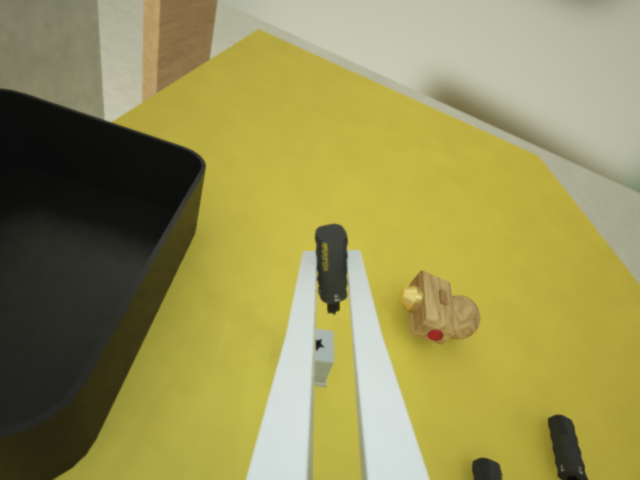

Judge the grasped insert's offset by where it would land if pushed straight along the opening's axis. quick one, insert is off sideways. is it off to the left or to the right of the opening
to the right
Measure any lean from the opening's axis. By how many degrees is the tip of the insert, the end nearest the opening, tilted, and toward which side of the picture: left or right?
14° to the right
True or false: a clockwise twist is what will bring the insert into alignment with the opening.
True
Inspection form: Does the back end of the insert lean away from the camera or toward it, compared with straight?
The back end leans 3° away from the camera.
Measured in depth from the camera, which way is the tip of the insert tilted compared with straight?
Toward the camera
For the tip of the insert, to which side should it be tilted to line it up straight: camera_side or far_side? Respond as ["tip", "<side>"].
["tip", "far_side"]
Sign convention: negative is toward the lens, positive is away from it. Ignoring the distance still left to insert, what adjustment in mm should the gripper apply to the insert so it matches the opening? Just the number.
-8.1
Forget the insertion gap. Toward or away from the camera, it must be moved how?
Toward the camera
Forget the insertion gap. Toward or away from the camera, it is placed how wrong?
Too far away from the camera
